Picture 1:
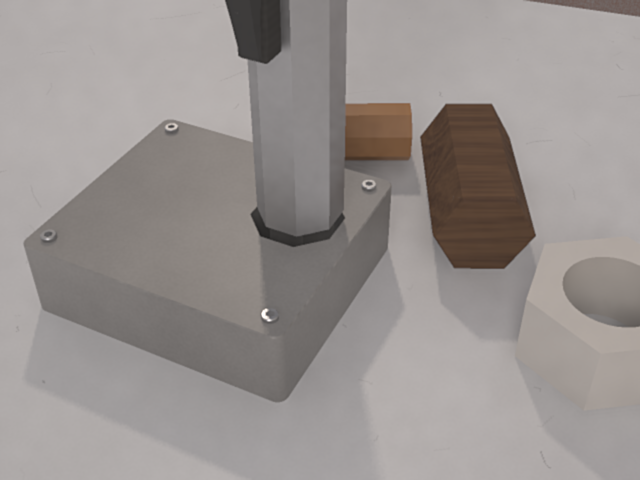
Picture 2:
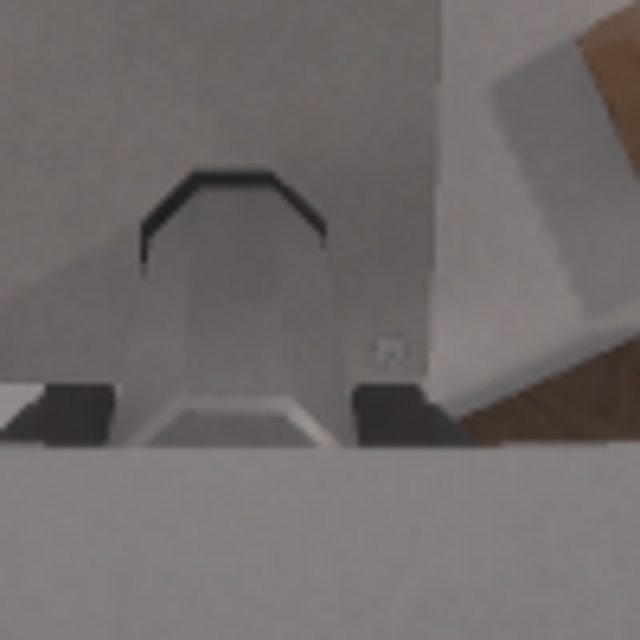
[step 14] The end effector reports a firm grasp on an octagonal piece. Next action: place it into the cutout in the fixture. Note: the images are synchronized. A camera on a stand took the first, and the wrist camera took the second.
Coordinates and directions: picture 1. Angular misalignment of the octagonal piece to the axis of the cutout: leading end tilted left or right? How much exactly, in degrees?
0°
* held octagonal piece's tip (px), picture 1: x=300, y=211
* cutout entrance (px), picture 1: x=297, y=216
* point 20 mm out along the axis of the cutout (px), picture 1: x=296, y=153
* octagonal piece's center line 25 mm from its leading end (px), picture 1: x=298, y=131
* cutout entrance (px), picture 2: x=233, y=261
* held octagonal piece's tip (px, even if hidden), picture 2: x=236, y=268
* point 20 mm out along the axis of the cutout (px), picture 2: x=232, y=312
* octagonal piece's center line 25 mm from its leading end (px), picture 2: x=235, y=336
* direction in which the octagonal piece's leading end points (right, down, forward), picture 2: [-0.01, -0.16, 0.99]
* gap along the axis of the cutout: 1 mm
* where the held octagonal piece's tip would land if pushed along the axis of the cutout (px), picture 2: x=237, y=265
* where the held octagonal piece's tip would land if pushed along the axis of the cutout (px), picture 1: x=300, y=215
